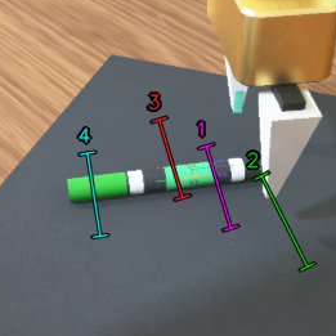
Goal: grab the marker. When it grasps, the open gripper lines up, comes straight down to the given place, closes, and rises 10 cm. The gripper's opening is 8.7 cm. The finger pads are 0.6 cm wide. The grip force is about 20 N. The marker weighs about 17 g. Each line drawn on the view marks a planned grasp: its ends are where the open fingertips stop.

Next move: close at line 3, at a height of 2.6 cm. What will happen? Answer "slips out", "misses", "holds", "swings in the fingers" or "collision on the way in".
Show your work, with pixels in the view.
Open fingertips: (159, 119) and (182, 197)
Way in: clear.
Between the pads: nothing. They close 1.0 cm short of it.
Answer: misses
